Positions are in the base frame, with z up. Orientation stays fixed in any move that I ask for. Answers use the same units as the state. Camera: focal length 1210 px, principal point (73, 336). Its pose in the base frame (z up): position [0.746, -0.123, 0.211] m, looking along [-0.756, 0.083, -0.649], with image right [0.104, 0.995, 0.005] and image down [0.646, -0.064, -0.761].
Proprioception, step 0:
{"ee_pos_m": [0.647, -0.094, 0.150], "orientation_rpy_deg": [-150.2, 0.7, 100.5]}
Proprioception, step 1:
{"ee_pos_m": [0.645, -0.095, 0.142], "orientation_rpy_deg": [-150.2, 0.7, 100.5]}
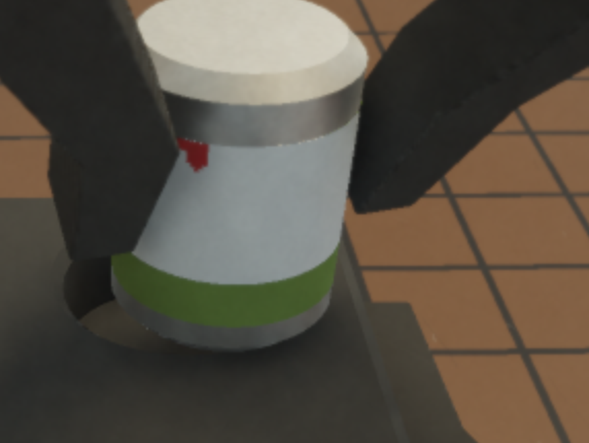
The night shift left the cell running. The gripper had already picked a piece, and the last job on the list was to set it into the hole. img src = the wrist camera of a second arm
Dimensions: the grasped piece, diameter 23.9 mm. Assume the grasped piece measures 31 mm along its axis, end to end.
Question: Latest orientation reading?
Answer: [-150.2, 0.7, 100.5]

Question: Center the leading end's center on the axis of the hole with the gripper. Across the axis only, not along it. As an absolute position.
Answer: [0.640, -0.099, 0.142]
